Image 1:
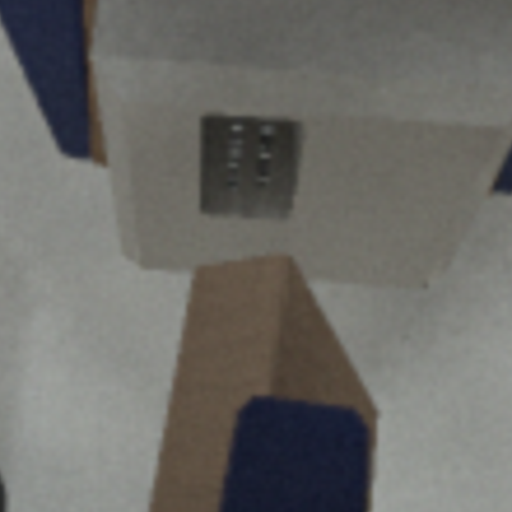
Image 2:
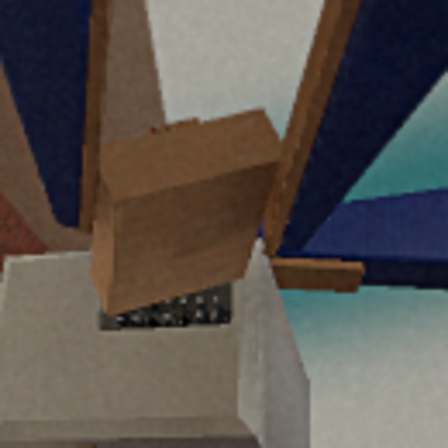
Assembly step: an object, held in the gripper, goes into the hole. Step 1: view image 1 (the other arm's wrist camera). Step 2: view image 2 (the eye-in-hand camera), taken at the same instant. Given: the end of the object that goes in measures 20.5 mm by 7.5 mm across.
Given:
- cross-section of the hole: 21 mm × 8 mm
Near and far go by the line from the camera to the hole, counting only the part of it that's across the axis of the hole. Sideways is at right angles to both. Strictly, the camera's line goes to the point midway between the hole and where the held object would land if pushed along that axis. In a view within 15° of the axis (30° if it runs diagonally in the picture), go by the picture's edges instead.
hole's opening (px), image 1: (248, 171)
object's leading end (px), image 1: (291, 342)
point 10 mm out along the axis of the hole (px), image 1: (240, 289)
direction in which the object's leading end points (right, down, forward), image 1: [0.12, -0.77, 0.62]
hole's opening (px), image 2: (164, 304)
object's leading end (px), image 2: (167, 275)
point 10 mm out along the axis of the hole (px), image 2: (147, 272)
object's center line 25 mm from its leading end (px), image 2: (189, 159)
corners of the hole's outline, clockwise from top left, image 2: (101, 285), (233, 277), (231, 324), (96, 331)
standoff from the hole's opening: 15.4 mm
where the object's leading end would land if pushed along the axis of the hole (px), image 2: (193, 326)
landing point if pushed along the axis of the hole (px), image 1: (301, 152)
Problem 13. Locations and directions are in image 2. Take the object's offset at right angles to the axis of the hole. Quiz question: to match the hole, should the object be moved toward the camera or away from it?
Away from it
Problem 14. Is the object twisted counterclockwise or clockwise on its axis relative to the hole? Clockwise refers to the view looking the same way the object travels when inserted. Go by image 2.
counterclockwise
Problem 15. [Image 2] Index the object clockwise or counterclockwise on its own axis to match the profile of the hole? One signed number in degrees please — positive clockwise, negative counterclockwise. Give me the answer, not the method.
26
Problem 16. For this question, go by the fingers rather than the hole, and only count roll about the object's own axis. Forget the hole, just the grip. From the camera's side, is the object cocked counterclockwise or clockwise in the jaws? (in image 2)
counterclockwise
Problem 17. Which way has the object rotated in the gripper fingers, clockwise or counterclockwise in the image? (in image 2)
Counterclockwise
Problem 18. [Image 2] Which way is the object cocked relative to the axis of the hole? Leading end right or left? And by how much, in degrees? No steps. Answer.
left, 20°
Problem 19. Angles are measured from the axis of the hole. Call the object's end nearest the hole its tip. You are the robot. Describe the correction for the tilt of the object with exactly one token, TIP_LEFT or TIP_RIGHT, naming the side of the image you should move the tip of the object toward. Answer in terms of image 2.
TIP_RIGHT
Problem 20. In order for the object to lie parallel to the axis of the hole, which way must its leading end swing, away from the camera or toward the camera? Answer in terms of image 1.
toward
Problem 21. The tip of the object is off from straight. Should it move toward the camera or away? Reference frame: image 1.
toward
